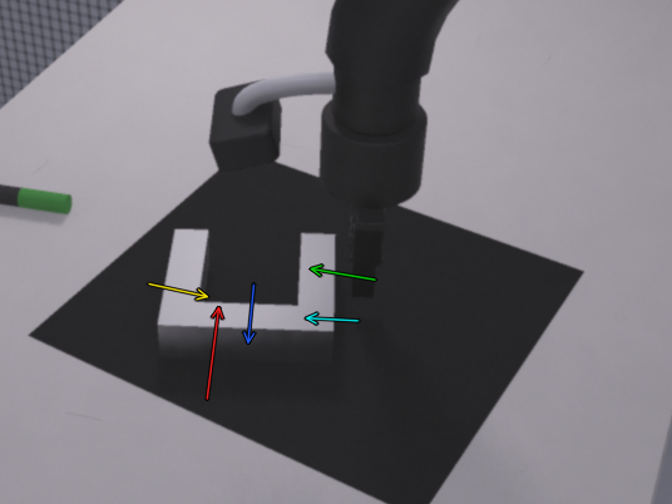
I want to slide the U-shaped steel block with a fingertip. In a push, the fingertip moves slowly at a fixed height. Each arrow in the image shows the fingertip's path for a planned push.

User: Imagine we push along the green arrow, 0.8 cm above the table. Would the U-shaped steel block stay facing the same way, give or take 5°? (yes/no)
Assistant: no
